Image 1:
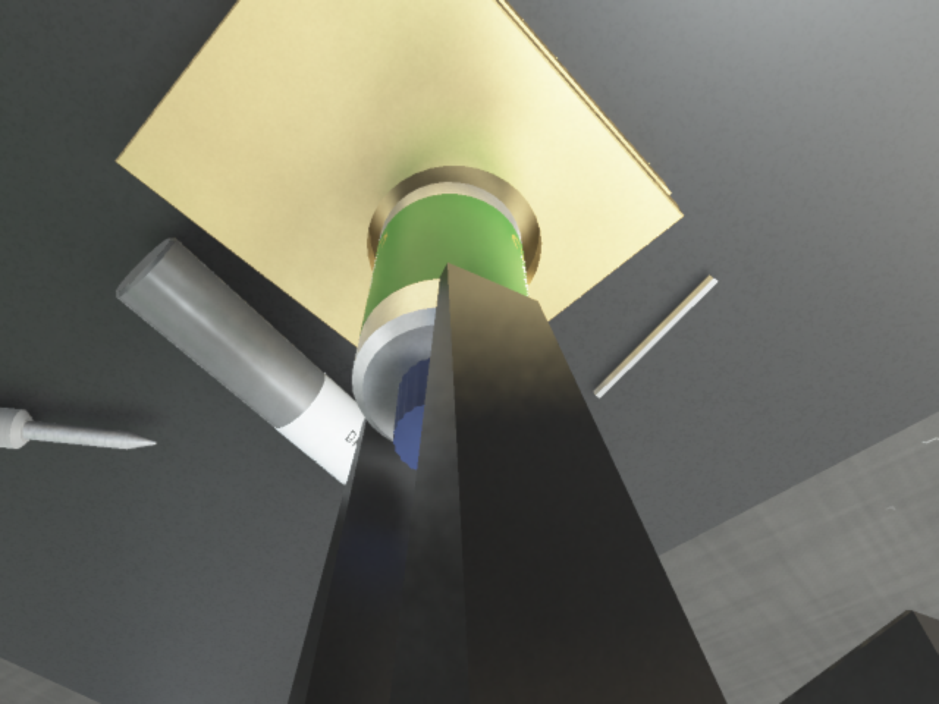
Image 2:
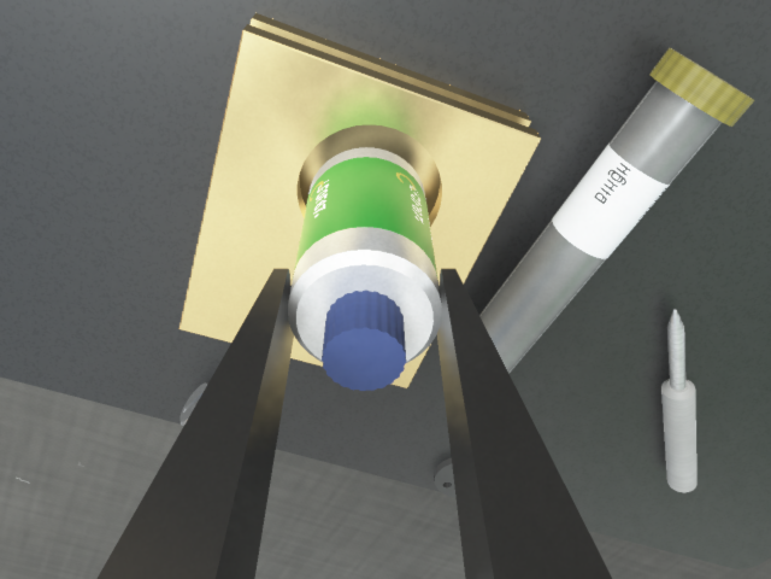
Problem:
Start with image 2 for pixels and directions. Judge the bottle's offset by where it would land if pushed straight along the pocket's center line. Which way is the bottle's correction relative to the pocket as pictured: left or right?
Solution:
Right
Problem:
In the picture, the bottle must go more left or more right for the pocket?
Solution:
More right
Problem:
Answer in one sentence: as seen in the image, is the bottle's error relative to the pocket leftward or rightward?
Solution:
Its error is leftward.
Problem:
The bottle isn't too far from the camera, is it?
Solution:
Yes, it is.
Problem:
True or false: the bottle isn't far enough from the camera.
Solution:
False
